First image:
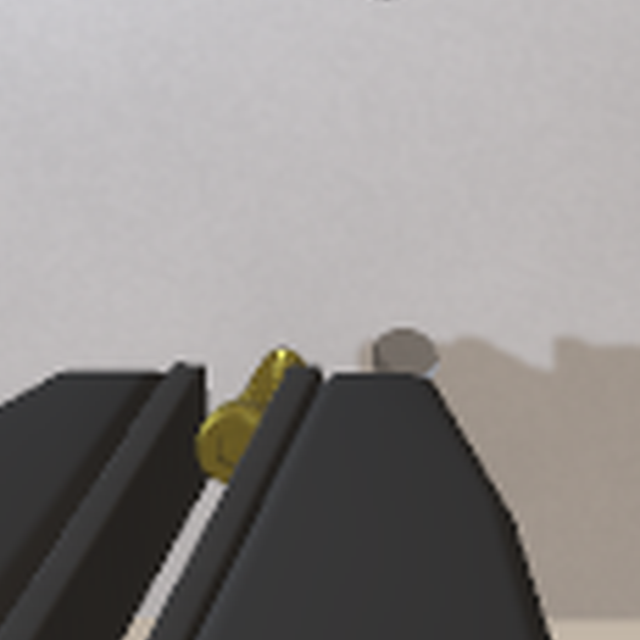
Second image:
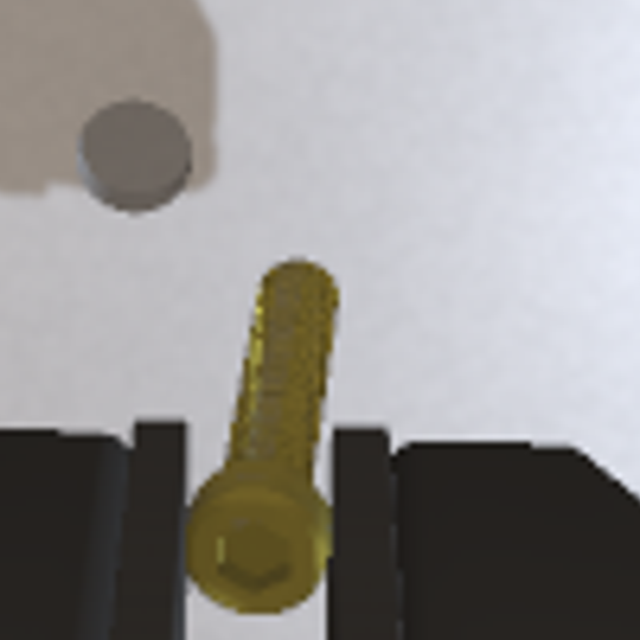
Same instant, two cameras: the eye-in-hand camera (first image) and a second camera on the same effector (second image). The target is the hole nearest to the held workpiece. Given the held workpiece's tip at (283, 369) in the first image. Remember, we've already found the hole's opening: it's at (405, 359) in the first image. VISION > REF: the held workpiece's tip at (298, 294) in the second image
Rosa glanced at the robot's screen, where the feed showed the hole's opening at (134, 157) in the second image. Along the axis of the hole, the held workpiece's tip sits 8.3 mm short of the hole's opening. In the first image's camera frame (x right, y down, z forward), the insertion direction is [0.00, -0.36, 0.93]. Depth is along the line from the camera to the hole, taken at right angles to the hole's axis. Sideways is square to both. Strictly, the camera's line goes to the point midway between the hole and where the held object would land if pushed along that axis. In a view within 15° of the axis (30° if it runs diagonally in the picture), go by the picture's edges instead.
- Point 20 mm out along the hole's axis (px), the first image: (353, 488)
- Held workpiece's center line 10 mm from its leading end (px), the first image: (260, 410)
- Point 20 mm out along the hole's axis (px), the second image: (111, 327)
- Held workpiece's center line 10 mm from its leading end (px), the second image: (275, 429)
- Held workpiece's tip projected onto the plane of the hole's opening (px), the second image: (298, 225)
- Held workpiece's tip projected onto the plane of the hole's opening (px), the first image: (308, 322)
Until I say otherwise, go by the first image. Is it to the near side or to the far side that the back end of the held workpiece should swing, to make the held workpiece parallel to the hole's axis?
Far side
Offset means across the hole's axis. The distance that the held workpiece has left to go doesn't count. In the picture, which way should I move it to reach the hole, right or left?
right
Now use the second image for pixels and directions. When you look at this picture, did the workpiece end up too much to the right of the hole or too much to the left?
right
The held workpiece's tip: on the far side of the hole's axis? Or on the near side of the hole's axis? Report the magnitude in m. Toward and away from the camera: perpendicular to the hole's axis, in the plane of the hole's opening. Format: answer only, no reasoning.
0.002 m to the far side
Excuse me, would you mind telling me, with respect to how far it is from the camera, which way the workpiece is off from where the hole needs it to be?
Too far from the camera
